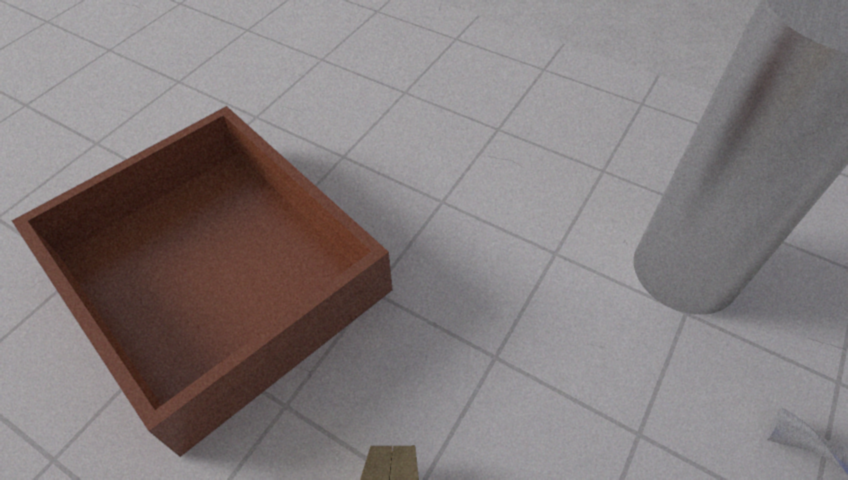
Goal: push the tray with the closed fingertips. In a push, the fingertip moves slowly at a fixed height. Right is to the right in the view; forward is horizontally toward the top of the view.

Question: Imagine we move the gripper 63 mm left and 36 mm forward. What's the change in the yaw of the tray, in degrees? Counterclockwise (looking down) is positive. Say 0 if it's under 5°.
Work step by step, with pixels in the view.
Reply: The push goes from (393, 464) to (203, 351).
In the view, it goes mostly left.
The center of mass is at (210, 262). Projected to the push's height, it's at (212, 266).
The push's line passes below the center of mass.
Pushing left, below the center of mass, turns it clockwise.
Answer: -16
